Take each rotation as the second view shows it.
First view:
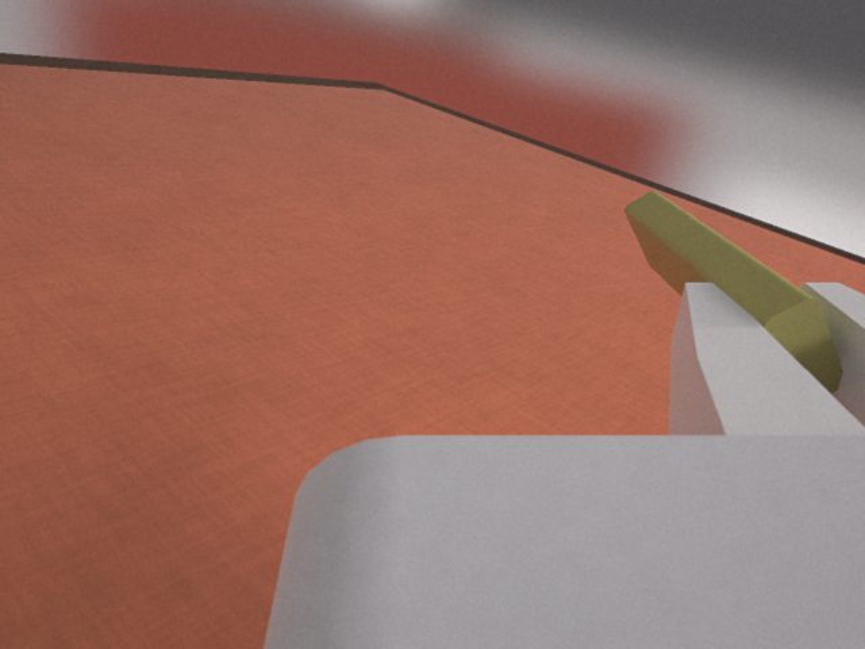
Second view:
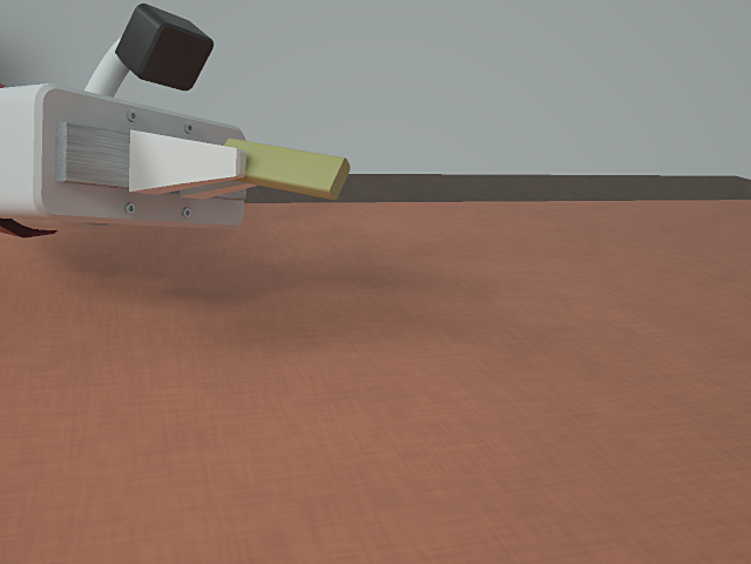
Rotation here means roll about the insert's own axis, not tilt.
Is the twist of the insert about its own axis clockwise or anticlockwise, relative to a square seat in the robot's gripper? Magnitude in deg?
clockwise, 31 degrees
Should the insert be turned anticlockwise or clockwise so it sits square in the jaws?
anticlockwise
